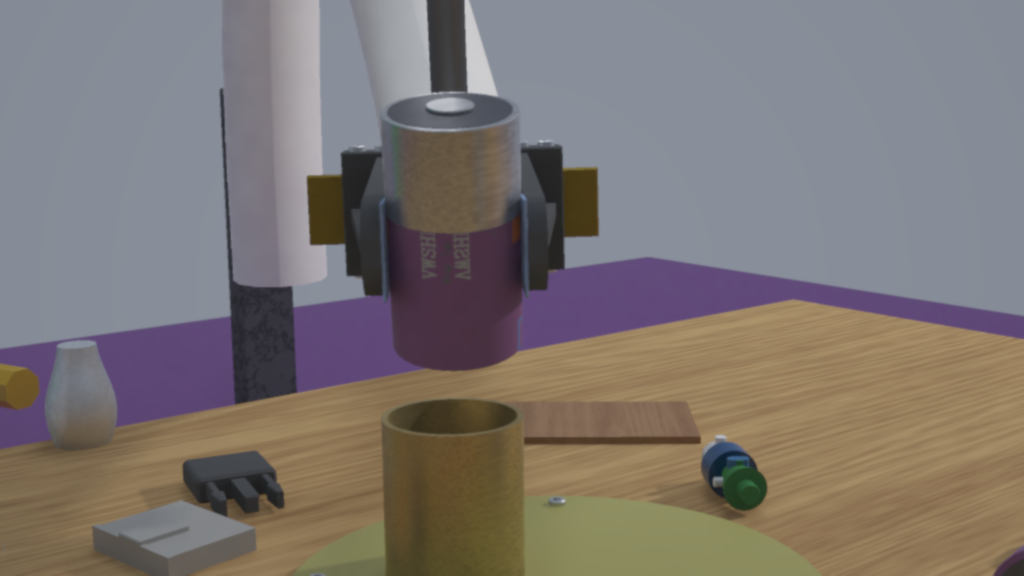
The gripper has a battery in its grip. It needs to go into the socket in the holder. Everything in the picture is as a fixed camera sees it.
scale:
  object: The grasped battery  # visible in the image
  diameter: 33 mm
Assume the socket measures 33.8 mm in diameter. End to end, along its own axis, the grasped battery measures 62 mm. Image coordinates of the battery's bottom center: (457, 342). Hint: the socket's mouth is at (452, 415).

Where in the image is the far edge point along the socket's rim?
(452, 399)

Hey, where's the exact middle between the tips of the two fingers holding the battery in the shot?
(454, 251)

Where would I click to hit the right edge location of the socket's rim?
(517, 414)

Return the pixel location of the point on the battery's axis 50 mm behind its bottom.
(451, 154)

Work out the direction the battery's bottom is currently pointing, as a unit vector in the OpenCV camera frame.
[0.01, 0.91, 0.40]

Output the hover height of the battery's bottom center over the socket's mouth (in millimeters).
20.0 mm

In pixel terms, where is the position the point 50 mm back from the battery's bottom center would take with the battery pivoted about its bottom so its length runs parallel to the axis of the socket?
(454, 144)

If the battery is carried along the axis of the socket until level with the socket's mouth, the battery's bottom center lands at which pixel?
(459, 418)

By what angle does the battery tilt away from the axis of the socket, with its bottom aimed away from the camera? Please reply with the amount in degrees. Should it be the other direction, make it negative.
+14

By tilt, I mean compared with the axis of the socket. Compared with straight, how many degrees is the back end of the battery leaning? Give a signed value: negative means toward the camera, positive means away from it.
-14°

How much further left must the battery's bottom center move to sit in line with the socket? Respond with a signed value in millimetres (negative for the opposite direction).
+1.8

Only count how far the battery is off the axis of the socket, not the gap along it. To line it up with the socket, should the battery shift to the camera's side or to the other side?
the other side

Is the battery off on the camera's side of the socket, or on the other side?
the camera's side

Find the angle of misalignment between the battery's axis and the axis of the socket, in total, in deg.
14°
